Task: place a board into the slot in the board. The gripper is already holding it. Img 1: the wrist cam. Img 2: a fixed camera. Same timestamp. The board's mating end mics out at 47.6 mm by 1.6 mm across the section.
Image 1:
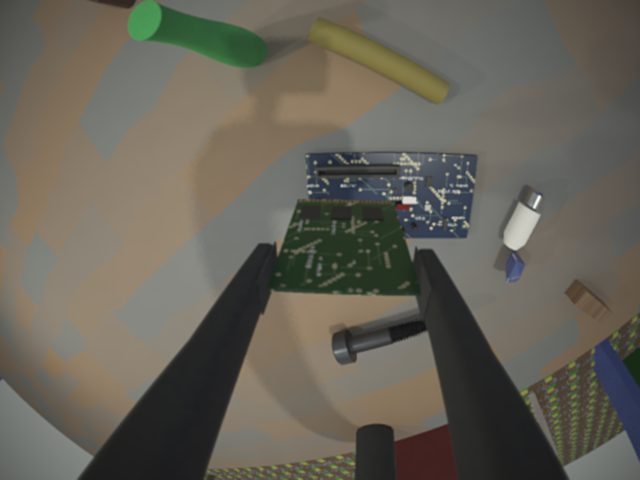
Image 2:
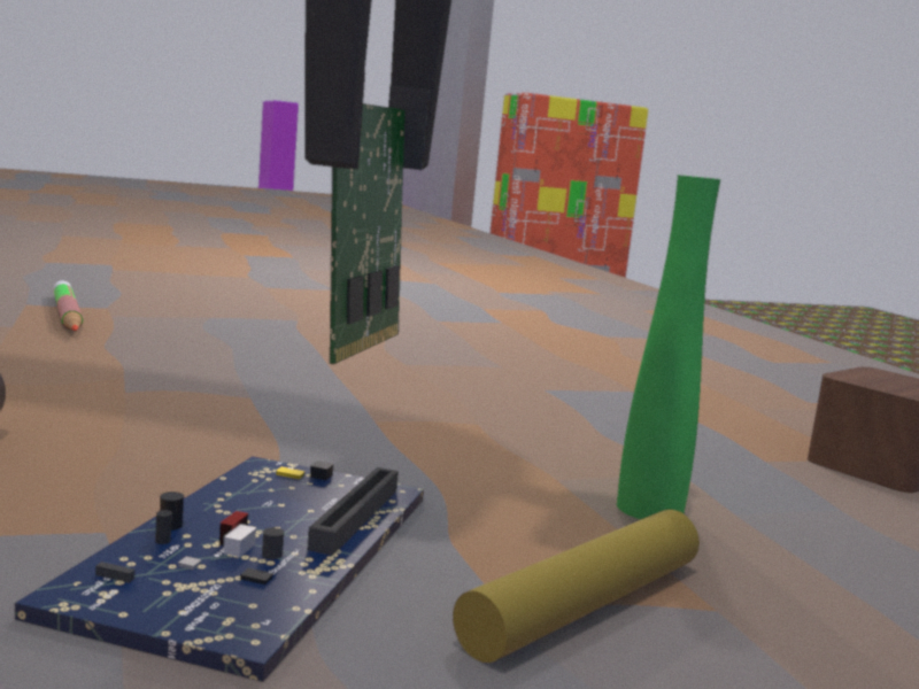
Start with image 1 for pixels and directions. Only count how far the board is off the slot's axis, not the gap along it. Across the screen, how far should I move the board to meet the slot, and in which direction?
7.3 mm to the right
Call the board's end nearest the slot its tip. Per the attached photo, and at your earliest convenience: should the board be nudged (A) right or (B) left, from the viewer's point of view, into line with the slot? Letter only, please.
A
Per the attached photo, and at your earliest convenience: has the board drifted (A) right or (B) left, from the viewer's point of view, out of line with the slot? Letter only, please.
B
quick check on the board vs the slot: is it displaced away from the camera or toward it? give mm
away from the camera, 3.3 mm
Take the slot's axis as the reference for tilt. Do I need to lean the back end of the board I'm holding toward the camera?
Yes.
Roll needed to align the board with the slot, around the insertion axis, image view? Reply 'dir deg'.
ccw 3
